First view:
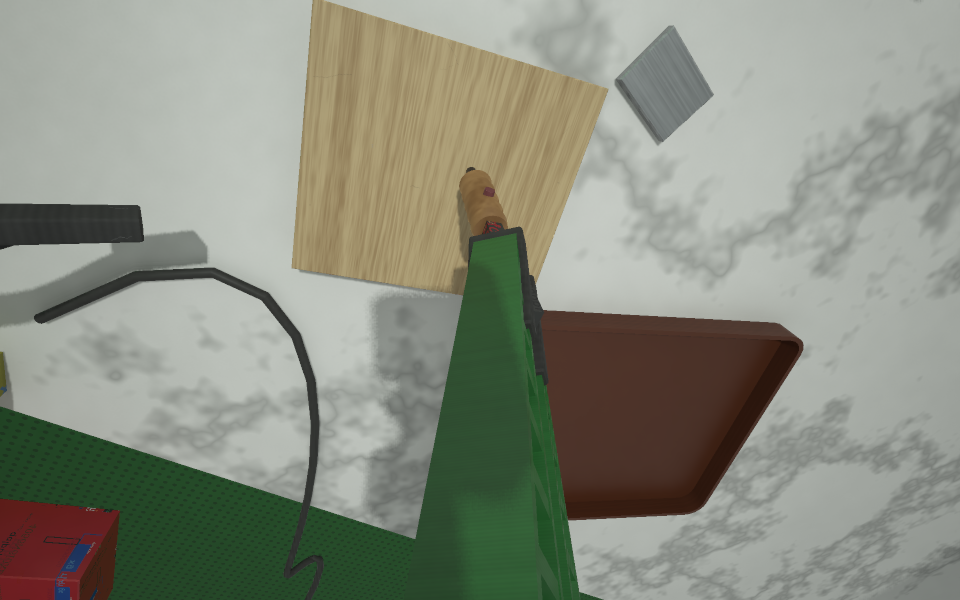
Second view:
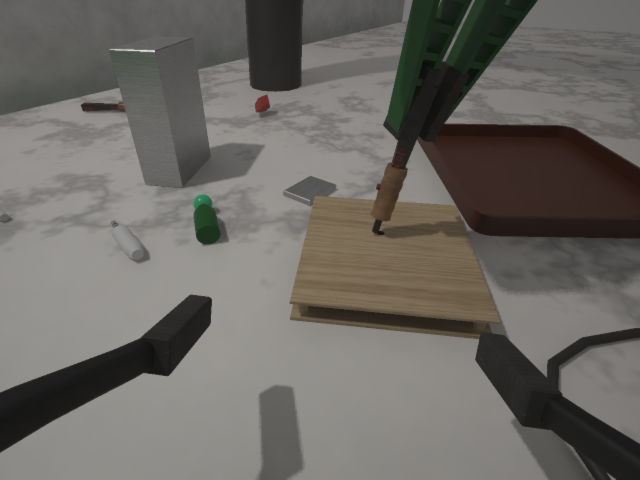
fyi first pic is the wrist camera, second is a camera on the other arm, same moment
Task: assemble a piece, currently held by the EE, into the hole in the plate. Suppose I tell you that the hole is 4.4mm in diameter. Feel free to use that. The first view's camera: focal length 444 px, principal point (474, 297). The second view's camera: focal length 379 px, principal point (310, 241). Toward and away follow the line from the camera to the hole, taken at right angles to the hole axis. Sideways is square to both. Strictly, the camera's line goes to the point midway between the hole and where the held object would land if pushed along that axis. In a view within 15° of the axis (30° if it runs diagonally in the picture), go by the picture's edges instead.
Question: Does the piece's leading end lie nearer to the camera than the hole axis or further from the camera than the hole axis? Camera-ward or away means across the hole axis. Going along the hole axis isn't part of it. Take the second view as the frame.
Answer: Nearer
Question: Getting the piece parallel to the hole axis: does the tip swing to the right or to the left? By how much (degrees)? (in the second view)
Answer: Right, 10°
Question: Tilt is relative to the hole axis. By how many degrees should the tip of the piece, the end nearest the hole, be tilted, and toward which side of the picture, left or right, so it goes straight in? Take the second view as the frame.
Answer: 10° to the right
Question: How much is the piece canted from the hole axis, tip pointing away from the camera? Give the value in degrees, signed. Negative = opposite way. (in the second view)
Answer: -4
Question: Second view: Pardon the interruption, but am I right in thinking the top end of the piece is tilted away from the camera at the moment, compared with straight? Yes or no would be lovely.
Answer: Yes
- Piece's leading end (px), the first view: (470, 171)
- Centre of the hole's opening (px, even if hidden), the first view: (473, 180)
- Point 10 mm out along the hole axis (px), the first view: (477, 188)
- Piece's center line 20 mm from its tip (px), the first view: (480, 198)
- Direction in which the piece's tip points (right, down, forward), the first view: [-0.16, -0.66, 0.73]
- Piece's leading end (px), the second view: (375, 231)
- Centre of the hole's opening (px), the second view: (380, 232)
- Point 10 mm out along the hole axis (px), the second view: (382, 218)
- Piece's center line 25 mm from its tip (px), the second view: (388, 192)
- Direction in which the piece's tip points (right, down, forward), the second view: [-0.20, 0.82, 0.54]
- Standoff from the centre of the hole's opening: 2.1 mm
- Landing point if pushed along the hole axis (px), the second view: (374, 234)
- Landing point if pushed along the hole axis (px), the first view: (470, 170)
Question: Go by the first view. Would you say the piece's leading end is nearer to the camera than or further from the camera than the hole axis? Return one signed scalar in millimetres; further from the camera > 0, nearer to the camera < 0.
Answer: -4.0
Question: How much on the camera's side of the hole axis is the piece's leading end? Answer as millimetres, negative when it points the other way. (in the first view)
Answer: 4.0
